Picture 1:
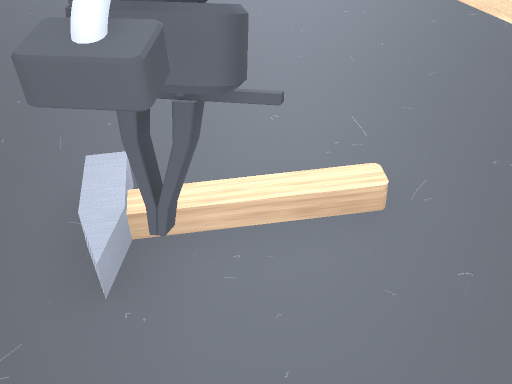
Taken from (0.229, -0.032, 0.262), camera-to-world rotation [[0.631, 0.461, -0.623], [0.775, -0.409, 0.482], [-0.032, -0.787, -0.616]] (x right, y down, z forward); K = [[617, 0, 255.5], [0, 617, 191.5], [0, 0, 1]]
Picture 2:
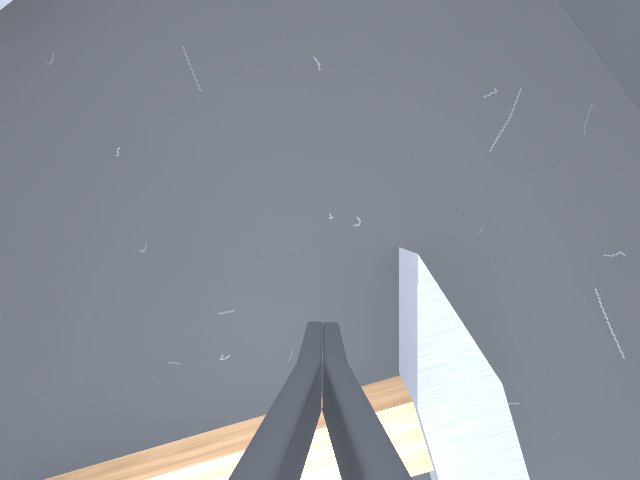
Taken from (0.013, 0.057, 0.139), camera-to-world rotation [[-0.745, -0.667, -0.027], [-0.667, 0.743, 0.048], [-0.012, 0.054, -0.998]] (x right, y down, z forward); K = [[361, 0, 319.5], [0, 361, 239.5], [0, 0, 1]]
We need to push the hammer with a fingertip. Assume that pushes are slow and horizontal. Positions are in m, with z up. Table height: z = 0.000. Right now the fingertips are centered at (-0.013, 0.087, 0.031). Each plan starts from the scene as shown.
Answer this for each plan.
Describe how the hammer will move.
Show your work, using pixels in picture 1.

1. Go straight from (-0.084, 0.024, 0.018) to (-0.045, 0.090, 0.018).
Center of mass: (121, 208)
Path: (14, 232) to (142, 217)
Looking along the push, its line passes 0.017 m right of the center of mass.
Pushing on the right turns it counterclockwise.
Answer: It slides, and turns counterclockwise by about 30° (seen from above).

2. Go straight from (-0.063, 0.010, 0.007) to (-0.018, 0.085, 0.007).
Center of mass: (121, 208)
Path: (10, 275) to (160, 256)
Looking along the push, its line passes 0.042 m right of the center of mass.
Pushing on the right turns it counterclockwise.
Answer: It slides, and turns counterclockwise by about 45° (seen from above).

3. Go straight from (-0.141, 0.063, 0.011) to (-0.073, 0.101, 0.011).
Center of mass: (121, 208)
Path: (39, 174) to (135, 197)
Looking along the push, its line passes 0.016 m left of the center of mass.
Pushing on the left turns it clockwise.
Answer: It slides, and turns clockwise by about 40° (seen from above).

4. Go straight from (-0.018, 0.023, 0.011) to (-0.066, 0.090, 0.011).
Center of mass: (121, 208)
Path: (61, 303) to (126, 209)
Looking along the push, its line passes 0.002 m right of the center of mass.
The fingertip meets that side 50° from head-on, so it slides along it, and the force ends up right of the center of mass.
That turns it counterclockwise.
Answer: It slides, and turns counterclockwise by about 30° (seen from above).

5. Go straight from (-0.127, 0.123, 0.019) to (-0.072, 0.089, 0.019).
Center of mass: (121, 208)
Path: (122, 141) to (119, 195)
Looking along the push, its line passes 0.001 m right of the center of mass.
That leaves almost no lever to turn it.
Answer: It slides along with almost no turn.

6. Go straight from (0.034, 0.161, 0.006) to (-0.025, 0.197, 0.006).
Center of mass: (121, 208)
Path: (314, 244) to (292, 177)
Looking along the push, its line passes 0.116 m right of the center of mass.
Pushing on the right turns it counterclockwise.
Answer: It slides, and turns counterclockwise by about 25° (seen from above).
